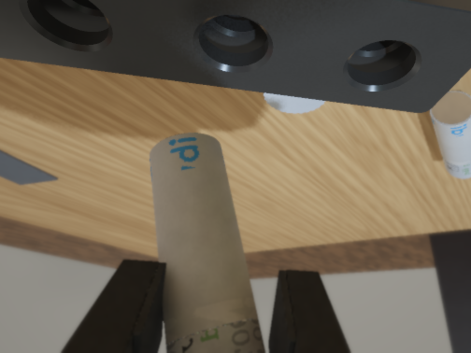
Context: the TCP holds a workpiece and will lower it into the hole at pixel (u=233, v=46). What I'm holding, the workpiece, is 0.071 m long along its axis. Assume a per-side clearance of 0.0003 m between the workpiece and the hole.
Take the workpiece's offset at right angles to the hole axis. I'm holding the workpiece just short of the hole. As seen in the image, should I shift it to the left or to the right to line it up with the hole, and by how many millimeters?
To the right, 8.9 mm

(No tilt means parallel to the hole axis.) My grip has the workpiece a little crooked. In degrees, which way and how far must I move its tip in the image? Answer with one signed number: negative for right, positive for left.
-16.2°

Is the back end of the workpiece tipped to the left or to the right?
right

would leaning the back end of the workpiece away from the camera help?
yes

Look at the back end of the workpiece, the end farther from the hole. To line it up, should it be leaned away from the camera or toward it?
Away

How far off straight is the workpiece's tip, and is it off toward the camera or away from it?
5.5°, away from the camera

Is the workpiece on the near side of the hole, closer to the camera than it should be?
No

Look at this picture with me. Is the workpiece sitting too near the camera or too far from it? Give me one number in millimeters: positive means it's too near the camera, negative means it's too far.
-17.8 mm
